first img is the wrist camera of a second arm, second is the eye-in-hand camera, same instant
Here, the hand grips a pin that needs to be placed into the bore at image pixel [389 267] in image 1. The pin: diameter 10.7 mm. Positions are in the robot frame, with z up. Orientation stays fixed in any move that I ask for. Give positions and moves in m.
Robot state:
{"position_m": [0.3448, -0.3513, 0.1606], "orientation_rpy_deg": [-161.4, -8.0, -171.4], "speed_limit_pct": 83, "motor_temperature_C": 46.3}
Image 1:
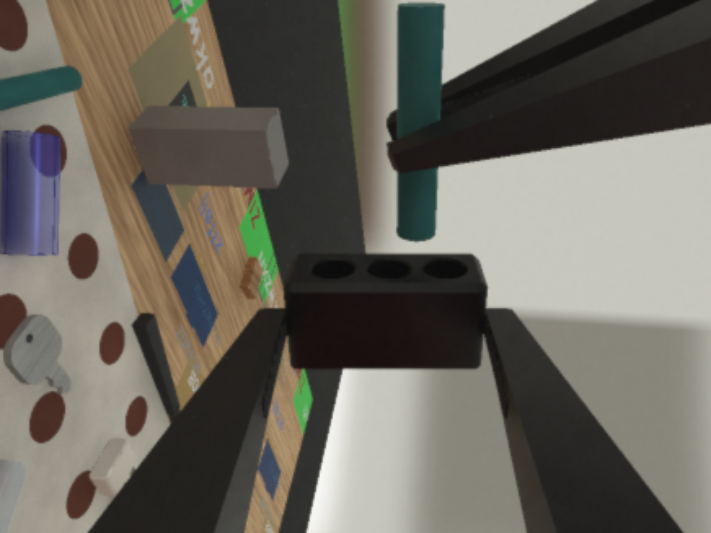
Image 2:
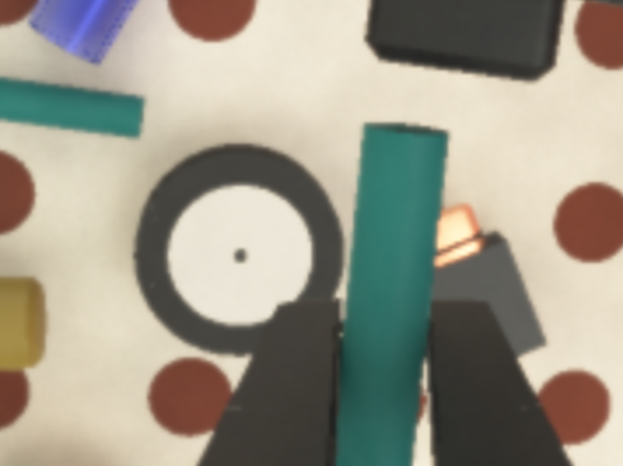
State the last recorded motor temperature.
46.3 C
